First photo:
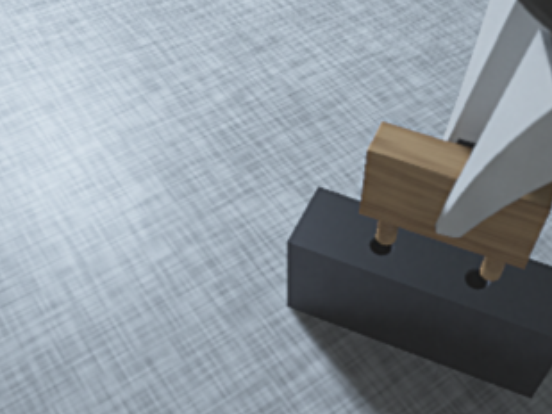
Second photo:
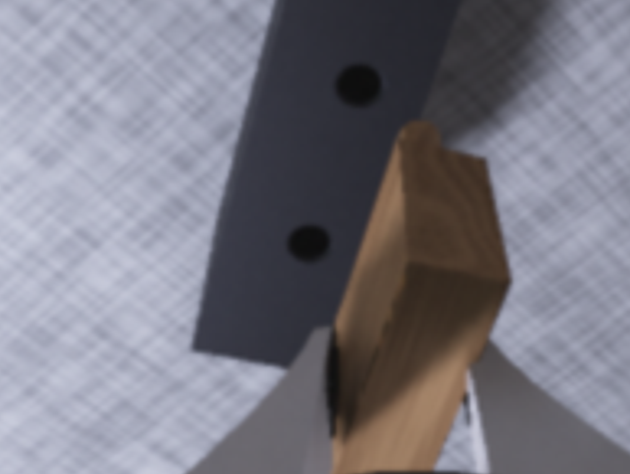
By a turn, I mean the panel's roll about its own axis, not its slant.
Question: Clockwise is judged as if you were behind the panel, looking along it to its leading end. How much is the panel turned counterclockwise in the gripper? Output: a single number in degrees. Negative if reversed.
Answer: -21
